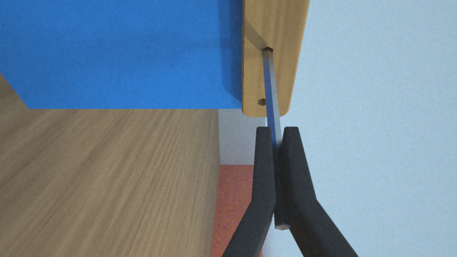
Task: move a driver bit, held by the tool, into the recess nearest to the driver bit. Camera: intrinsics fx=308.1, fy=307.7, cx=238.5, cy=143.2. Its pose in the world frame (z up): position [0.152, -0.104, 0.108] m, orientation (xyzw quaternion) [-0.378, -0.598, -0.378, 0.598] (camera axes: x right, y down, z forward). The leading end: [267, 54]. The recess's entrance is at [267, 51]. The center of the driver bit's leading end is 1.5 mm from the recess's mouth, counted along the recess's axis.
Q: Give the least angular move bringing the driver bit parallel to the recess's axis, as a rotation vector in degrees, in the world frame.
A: [0, 0, 0]

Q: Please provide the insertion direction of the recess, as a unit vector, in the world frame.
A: [-0.98, 0.20, 0.00]

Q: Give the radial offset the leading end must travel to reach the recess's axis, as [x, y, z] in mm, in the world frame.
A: [0.0, -0.2, 0.0]

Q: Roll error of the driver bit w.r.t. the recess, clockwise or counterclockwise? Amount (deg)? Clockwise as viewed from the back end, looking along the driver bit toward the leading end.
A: 0°
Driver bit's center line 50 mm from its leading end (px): [276, 160]
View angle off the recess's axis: 37°
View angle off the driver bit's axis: 37°
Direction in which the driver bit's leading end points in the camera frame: [0.00, -0.80, 0.60]
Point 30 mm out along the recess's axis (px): [272, 107]
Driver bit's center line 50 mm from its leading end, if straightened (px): [276, 161]
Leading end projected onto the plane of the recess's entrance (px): [267, 52]
